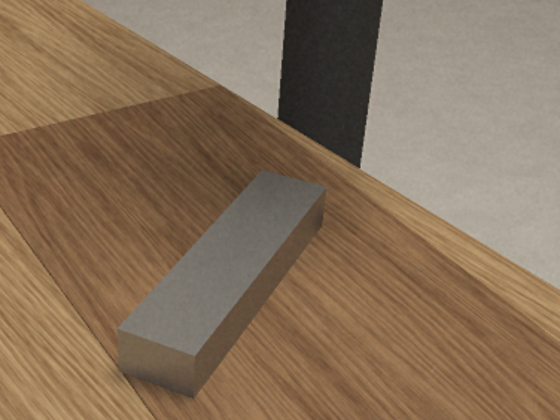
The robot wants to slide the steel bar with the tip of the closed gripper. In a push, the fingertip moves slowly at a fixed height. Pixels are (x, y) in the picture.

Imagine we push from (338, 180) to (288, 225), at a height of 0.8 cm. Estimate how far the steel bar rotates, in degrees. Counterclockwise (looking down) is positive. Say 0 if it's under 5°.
0
